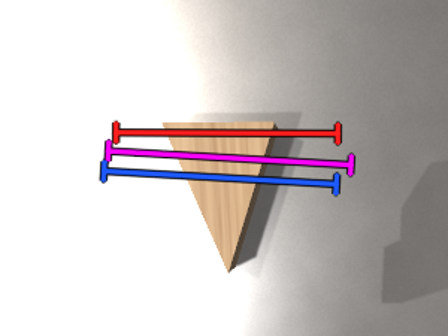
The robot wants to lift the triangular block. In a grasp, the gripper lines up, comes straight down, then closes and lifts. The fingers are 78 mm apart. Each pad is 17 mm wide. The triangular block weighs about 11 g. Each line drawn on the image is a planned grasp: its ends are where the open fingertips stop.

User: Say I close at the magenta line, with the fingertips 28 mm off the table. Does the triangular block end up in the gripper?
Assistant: No
